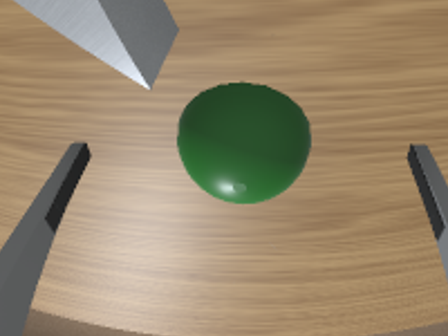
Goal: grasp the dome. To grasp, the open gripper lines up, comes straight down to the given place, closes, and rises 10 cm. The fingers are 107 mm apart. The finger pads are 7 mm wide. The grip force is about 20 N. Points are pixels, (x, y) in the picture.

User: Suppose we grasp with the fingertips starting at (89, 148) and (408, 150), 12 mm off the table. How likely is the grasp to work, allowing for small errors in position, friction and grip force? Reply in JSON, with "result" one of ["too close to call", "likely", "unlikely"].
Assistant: {"result": "too close to call"}
